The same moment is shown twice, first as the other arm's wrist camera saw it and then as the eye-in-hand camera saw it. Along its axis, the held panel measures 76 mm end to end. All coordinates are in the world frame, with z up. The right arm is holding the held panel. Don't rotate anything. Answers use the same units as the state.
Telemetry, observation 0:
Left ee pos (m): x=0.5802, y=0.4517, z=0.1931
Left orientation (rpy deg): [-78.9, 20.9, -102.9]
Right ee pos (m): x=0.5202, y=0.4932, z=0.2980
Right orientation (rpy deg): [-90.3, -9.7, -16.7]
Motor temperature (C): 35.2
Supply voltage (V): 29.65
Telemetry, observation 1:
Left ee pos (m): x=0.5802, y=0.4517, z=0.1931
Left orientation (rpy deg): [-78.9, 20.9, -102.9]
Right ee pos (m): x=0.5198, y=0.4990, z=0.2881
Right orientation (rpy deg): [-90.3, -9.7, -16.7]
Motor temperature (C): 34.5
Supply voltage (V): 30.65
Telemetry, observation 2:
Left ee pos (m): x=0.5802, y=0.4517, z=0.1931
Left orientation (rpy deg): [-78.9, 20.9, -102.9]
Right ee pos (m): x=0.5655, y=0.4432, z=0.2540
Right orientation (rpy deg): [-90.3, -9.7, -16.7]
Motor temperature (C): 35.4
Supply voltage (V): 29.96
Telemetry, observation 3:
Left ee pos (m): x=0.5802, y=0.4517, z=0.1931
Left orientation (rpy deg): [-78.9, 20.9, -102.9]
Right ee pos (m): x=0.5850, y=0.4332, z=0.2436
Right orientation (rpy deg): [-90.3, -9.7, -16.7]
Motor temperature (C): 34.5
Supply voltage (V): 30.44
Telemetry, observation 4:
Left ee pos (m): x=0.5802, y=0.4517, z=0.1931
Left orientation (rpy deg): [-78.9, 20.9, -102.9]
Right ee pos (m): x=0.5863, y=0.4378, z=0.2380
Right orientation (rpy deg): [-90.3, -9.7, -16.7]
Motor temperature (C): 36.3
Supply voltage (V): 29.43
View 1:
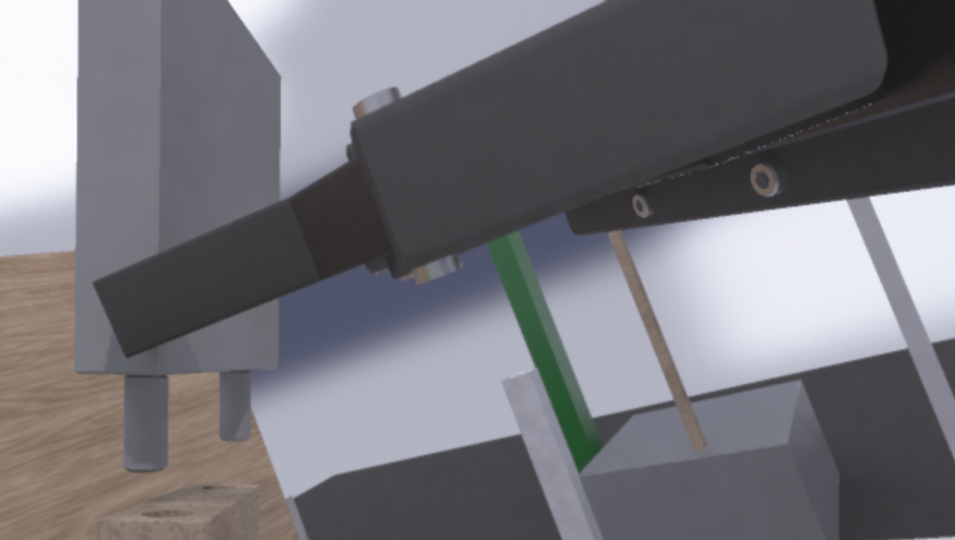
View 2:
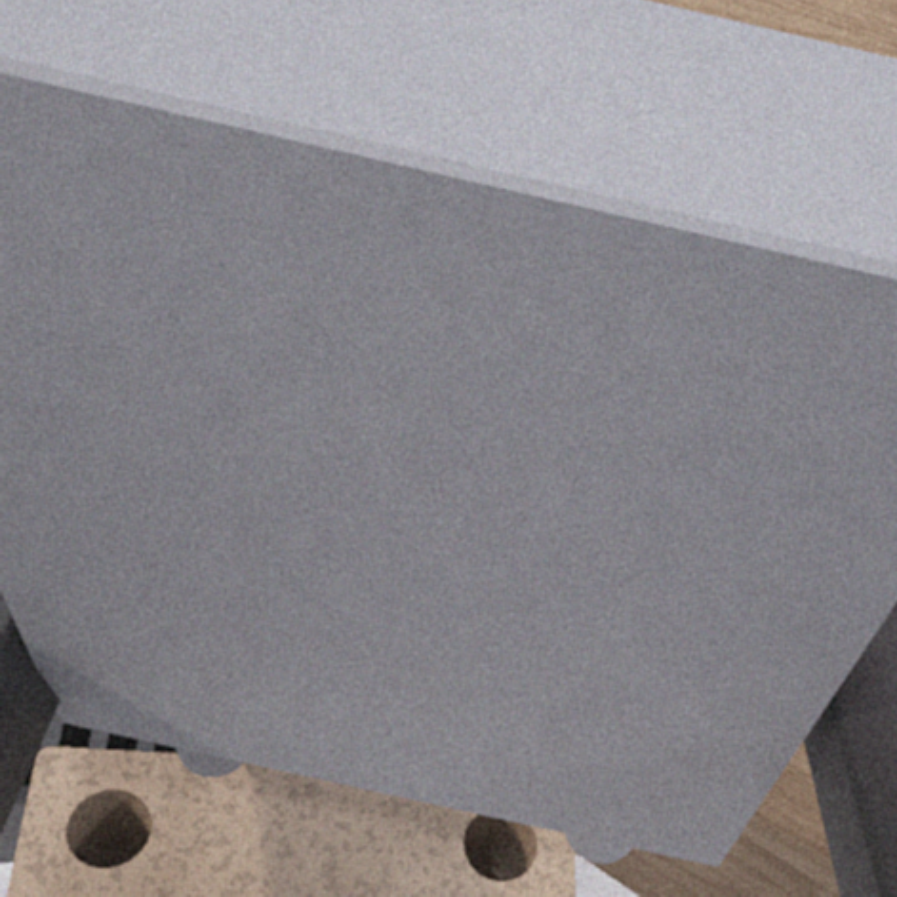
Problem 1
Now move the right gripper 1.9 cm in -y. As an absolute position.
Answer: x=0.5863, y=0.4188, z=0.2380
